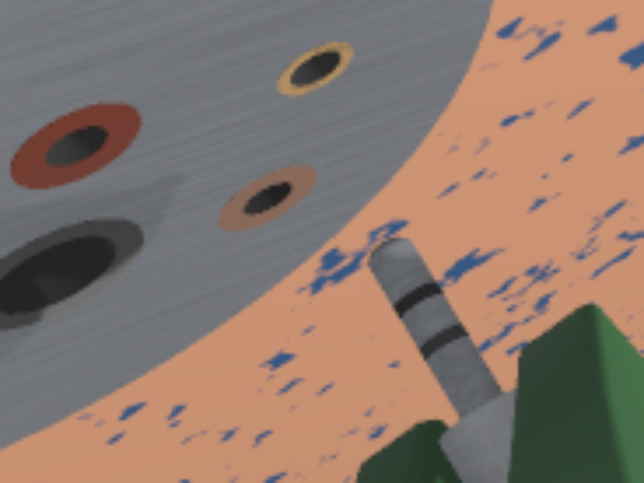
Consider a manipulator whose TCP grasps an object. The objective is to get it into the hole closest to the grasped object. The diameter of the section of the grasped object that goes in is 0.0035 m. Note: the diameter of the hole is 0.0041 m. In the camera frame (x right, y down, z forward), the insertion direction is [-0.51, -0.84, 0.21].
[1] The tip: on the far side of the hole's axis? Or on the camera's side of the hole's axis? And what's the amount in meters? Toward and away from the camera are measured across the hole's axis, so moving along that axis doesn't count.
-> Far side, 0.0007 m

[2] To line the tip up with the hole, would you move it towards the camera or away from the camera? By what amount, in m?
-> Towards, 0.0007 m

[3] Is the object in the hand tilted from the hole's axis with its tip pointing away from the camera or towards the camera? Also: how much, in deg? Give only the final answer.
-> Towards, 2°
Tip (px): (385, 246)
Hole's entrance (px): (315, 68)
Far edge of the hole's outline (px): (321, 79)
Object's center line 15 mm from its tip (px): (495, 427)
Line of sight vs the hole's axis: 65°
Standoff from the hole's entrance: 0.0138 m
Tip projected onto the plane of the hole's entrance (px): (290, 88)
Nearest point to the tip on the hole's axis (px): (411, 227)
